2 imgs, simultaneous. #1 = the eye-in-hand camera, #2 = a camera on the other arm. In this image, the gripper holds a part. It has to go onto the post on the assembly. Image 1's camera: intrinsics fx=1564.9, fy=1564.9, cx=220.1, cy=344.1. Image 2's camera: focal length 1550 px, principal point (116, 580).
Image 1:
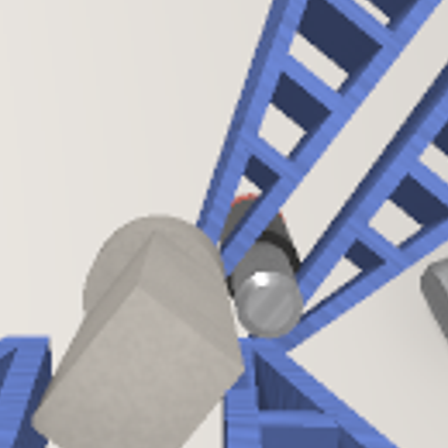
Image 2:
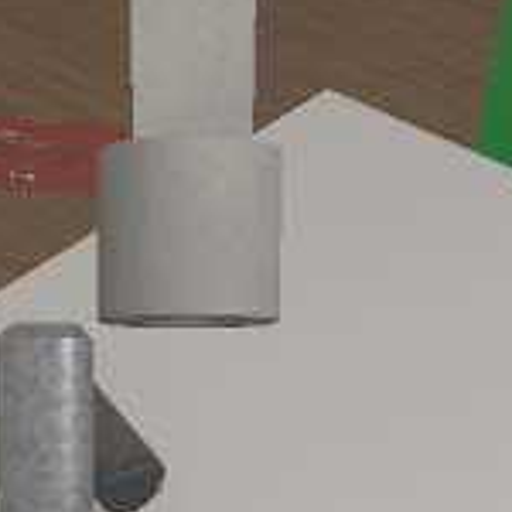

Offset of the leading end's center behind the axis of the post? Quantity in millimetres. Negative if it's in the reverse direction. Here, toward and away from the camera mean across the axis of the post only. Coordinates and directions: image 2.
6.4

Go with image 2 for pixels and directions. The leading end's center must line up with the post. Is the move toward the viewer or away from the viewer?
toward

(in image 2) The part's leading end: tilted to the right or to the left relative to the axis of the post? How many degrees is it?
0 deg
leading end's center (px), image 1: (159, 281)
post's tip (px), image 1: (269, 307)
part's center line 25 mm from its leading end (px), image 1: (152, 313)
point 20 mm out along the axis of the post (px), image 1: (276, 334)
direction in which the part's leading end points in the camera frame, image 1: [-0.01, -0.19, 0.98]
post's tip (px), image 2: (45, 324)
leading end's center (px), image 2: (188, 323)
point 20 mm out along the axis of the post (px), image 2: (44, 102)
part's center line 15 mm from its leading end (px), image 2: (188, 164)
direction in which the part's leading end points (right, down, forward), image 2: [0.00, 0.99, 0.10]
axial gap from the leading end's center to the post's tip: 0.5 mm
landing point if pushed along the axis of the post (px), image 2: (188, 328)
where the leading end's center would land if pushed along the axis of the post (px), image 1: (159, 281)

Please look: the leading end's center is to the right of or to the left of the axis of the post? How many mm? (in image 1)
14.6 mm left

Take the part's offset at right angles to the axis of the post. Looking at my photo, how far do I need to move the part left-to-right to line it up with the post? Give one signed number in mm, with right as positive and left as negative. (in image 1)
+14.6 mm
